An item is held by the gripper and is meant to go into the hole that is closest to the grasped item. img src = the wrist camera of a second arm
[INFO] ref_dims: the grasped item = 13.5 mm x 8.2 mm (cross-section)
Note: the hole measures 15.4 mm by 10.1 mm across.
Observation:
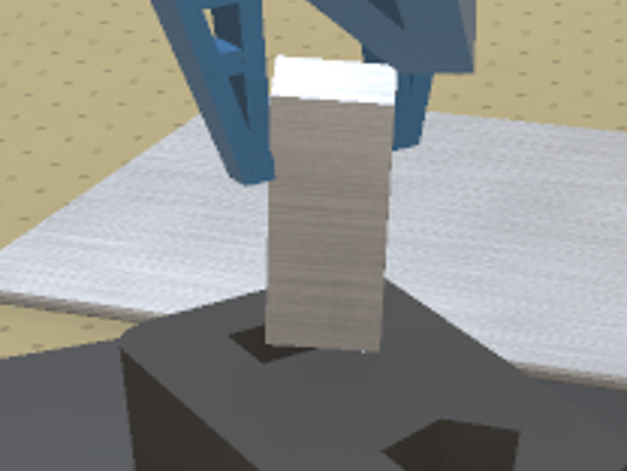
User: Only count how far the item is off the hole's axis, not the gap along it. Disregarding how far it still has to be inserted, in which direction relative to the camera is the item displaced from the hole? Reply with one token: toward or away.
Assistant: toward
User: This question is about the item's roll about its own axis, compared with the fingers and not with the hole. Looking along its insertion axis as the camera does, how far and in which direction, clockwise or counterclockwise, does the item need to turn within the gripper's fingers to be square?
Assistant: It needs to turn 31° counterclockwise in the fingers.
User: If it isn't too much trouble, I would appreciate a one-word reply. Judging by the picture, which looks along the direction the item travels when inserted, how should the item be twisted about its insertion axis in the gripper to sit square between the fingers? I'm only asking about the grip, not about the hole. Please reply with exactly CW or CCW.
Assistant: CCW
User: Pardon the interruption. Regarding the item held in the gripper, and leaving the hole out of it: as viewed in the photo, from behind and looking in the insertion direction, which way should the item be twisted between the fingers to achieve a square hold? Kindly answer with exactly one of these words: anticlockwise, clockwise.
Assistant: anticlockwise
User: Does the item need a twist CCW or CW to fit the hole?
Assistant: It needs a 31° twist CCW.
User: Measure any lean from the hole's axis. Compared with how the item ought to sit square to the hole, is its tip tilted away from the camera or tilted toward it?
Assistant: Away from the camera
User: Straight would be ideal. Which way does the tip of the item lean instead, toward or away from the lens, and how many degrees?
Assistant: Away from the lens, 13°
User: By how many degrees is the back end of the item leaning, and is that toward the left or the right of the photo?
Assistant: 6°, toward the right.
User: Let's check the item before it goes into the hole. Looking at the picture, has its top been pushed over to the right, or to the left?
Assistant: Right
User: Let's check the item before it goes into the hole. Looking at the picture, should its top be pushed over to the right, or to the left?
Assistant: Left
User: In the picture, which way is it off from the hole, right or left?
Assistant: right
